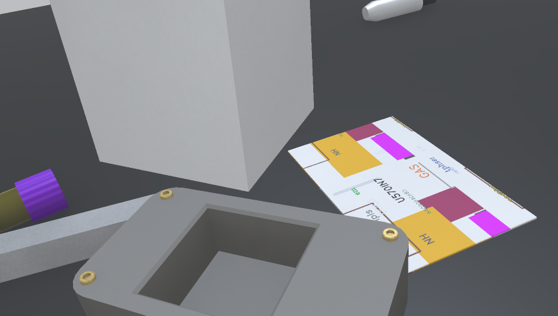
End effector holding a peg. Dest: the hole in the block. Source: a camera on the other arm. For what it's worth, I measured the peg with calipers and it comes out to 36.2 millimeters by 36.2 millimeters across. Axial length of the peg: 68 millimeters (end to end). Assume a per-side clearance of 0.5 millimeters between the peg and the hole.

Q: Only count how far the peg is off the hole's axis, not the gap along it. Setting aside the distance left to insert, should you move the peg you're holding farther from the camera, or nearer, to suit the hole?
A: Farther

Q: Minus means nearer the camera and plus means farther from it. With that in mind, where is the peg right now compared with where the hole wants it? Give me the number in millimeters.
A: -2.5 mm

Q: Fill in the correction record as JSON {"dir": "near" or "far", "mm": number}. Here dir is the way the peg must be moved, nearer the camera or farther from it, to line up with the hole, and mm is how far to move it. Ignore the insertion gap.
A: {"dir": "far", "mm": 2.5}

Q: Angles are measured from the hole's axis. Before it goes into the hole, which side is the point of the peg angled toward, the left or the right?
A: It's angled toward the left.

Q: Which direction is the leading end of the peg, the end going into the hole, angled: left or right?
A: left

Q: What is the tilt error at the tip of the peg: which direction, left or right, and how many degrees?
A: Left, 3°

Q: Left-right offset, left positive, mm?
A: -2.9 mm
